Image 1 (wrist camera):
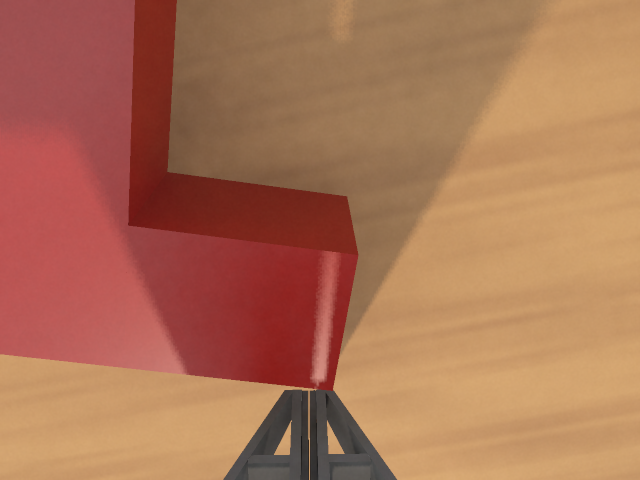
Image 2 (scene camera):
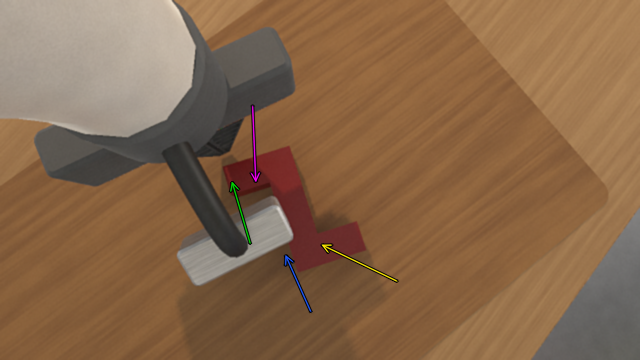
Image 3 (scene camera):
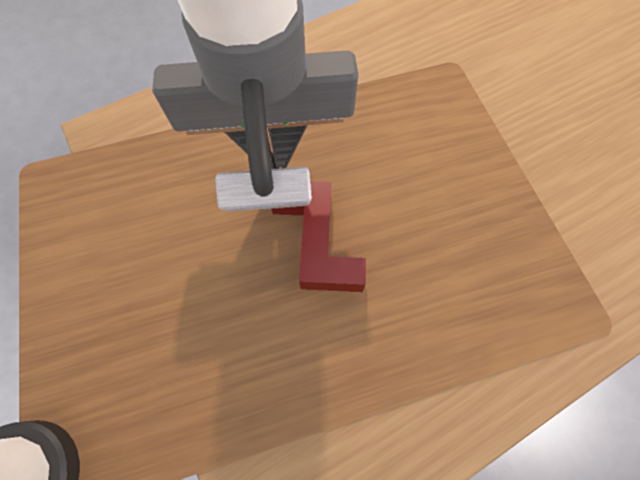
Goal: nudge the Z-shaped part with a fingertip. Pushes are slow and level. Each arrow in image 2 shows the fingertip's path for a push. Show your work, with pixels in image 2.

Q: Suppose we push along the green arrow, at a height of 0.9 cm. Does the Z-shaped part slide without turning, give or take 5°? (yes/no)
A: Center of mass: [294, 208]
Path: [250, 243] to [232, 182]
Looking along the push, its line passes 4.6 cm left of the center of mass.
Pushing on the left turns it clockwise.
Answer: no
